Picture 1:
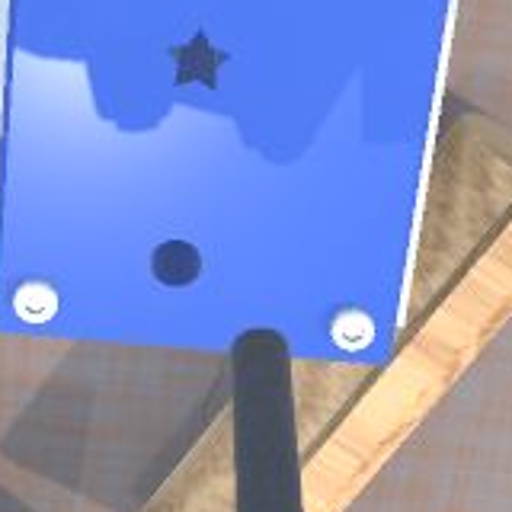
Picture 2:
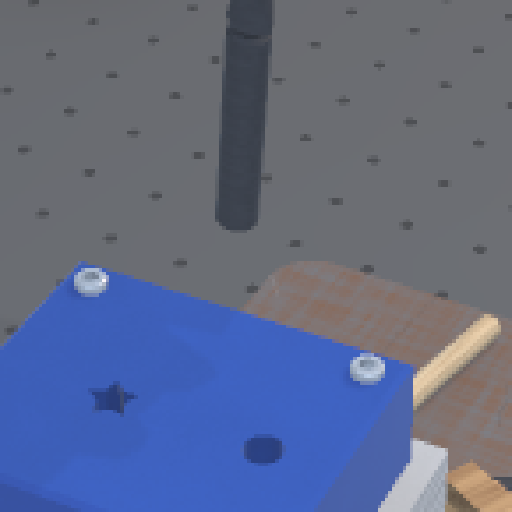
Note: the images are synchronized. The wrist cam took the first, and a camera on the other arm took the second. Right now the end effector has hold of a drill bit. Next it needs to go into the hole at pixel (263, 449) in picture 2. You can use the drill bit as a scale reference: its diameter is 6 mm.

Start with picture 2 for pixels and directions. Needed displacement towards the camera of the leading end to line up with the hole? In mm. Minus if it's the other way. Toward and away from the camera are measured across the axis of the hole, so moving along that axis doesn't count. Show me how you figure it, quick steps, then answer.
Picture 2: leading end at (236, 221), hole at (263, 449)
Picture 1: leading end at (259, 348), hole at (175, 263)
Let g be the gap along the axis, d the offset away from picture 2's camera, and s the offset to the right in picture 2
s ≈ -2.2 mm
In picture 2 it looks 31.5 mm out along the axis: 0.73 g + 0.68 d = 31.5
In picture 1 it looks 8.8 mm across the axis (right is positive): 0.9 d + 0.44 s = 8.8
Solving: g = 33.0 mm, d = 10.9 mm
Final answer: 10.9
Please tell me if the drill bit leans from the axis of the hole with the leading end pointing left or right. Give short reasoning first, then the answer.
Leading end at (236, 221)
30 mm back along its center line: (249, 29)
If it were straight, that would be at (226, 24)
The difference has a component of 22.4 px right
At about 7.98 px/mm, that's 22.4 / 7.98 = 2.8 mm
Its tail end leans asin(2.8 / 30) = 5° that way, so its leading end points left
Final answer: left
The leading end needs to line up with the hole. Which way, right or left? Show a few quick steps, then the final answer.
Leading end at (236, 221), hole at (263, 449)
Gap along the axis ≈ 33.0 mm
Pushed straight in, it lands at (246, 400)
Its miss has a component of 14.9 px left
Scale that way ≈ 6.71 px/mm
Offset = 14.9 / 6.71 = 2.2 mm
Final answer: right
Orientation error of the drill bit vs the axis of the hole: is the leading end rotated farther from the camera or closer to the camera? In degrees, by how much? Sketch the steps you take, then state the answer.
Leading end at (236, 221)
30 mm back along its center line: (249, 29)
If it were straight, that would be at (226, 24)
The difference has a component of 4.2 px closer to the camera
At about 4.23 px/mm, that's 4.2 / 4.23 = 1.0 mm
Its tail end leans asin(1.0 / 30) = 2° that way, so its leading end points farther from the camera
Final answer: 2 degrees farther
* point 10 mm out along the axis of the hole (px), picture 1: (174, 301)
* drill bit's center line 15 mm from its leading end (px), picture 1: (265, 439)
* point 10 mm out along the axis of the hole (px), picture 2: (261, 398)
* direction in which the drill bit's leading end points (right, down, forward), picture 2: [-0.11, 0.65, 0.75]
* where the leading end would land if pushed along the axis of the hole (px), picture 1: (252, 215)
